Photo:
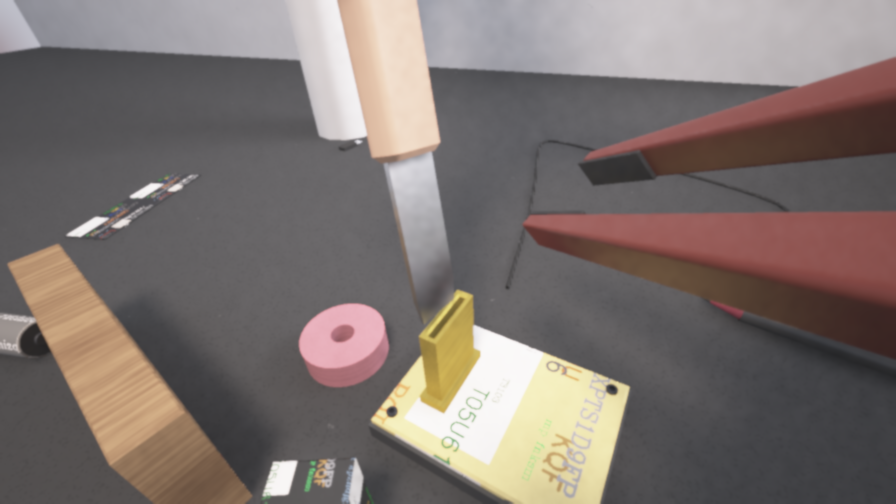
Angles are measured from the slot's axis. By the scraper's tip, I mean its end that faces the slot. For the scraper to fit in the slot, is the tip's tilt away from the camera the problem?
No
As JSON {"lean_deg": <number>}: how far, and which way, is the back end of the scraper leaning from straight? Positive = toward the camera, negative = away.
{"lean_deg": -17}
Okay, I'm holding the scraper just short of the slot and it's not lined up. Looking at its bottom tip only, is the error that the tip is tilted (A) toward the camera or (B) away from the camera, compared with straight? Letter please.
A
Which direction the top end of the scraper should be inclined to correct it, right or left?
It should be inclined to the right.
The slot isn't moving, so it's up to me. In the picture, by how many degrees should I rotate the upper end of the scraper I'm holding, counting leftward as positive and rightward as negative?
-5°
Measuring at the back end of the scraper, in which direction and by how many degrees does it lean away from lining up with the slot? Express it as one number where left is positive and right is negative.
+5°
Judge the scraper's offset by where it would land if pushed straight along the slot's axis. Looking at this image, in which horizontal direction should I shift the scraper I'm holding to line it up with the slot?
To the right.
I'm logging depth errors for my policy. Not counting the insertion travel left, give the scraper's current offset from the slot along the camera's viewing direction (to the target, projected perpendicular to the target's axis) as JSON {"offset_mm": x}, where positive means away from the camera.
{"offset_mm": -1.7}
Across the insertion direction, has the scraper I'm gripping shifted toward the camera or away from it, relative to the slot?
It has shifted toward the camera.
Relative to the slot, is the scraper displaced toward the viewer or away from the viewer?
Toward the viewer
